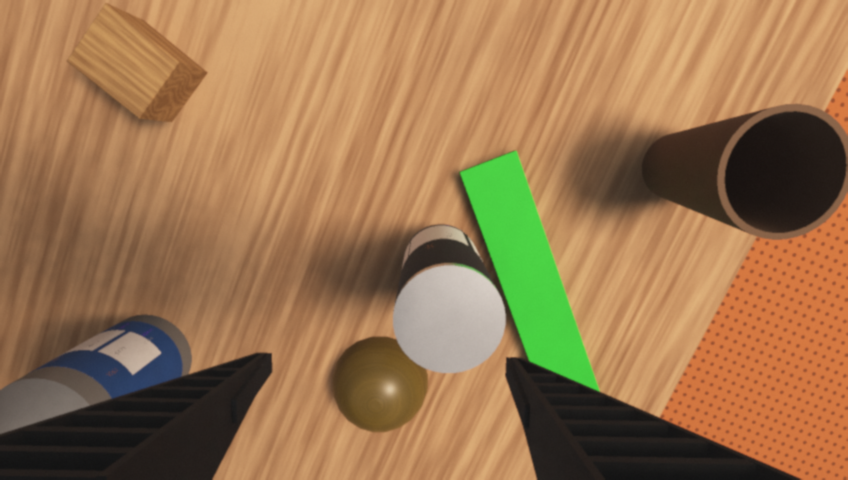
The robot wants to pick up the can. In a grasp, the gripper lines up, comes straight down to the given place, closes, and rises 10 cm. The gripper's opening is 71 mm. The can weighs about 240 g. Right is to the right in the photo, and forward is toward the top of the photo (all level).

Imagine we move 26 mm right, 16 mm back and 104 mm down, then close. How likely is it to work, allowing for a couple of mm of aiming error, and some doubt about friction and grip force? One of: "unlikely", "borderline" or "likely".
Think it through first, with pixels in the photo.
Open fingertips: (385, 307) and (522, 309)
Their height above the table: 110 mm
Way in: clear.
The fingers overlap it by 24 mm from their tips.
Width at the pads: 52 mm
Once gripped, the pads press on it head-on.
Weight: about 240 g
Center of mass: (444, 283), 2 mm horizontally from the middle of where it's gripped
The pads can hold that.
Answer: likely

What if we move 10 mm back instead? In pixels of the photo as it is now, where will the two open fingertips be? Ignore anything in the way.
(274, 392) and (504, 396)

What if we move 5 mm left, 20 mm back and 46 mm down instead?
(297, 360) and (473, 363)

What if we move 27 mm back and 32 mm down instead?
(302, 392) and (489, 396)

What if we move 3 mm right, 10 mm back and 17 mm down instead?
(297, 370) and (504, 374)

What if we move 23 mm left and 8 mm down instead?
(208, 351) and (429, 355)

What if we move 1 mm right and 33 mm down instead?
(302, 324) and (494, 328)

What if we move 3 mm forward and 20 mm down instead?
(289, 328) and (496, 331)

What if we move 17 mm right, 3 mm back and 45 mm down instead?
(350, 322) and (529, 325)
